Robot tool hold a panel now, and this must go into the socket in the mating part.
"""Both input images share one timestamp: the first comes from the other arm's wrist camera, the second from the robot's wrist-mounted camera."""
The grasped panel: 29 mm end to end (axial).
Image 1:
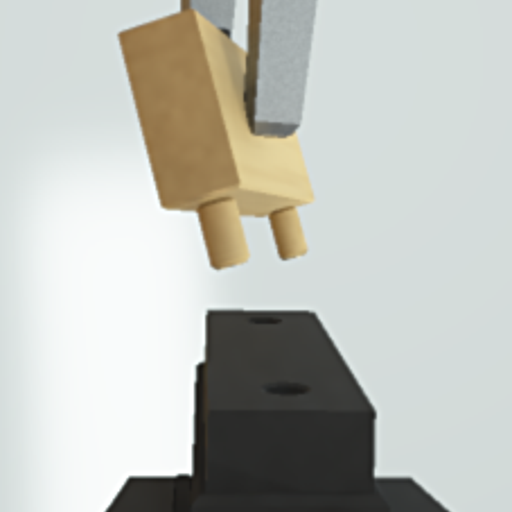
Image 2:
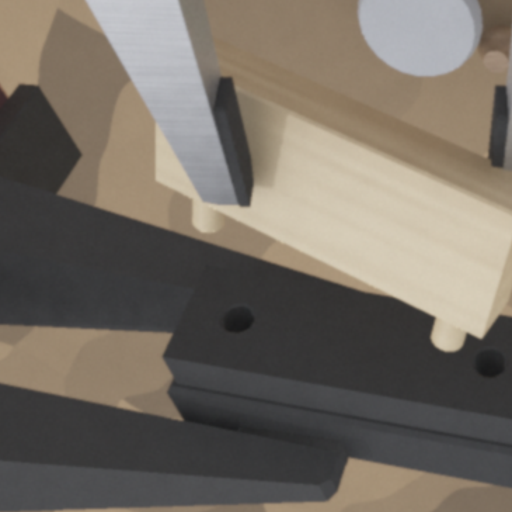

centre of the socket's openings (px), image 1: (273, 349)
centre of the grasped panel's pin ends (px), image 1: (268, 261)
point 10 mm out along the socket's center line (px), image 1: (275, 277)
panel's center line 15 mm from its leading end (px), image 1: (239, 155)
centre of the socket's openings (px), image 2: (362, 339)
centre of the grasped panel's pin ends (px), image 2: (324, 282)
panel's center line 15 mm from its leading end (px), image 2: (335, 203)
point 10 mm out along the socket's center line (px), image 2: (354, 305)
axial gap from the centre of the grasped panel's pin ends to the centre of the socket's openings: 12.8 mm
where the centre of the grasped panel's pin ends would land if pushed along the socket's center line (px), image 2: (335, 327)
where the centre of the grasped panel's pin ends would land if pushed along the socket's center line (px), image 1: (265, 357)

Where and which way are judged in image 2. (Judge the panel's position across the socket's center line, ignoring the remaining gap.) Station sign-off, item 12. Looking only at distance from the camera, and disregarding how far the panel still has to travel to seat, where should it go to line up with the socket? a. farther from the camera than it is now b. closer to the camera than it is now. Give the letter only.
b

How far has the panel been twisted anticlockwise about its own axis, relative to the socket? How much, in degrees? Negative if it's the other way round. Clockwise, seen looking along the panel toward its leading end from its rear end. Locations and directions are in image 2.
-15

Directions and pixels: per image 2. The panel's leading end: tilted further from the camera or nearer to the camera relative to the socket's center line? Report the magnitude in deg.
nearer, 10°

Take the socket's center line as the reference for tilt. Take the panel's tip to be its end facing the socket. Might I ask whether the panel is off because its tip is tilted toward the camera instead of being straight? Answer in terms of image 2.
Yes

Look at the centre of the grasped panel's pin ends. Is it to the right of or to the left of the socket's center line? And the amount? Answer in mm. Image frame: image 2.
left, 3.7 mm

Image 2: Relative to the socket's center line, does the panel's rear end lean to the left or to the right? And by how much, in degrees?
right, 16°

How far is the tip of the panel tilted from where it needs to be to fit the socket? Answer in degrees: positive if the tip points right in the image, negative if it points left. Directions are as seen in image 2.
-16°

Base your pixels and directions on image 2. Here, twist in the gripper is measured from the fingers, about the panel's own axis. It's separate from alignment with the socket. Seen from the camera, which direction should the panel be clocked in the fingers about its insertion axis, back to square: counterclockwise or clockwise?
counterclockwise

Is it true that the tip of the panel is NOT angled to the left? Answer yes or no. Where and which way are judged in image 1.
yes
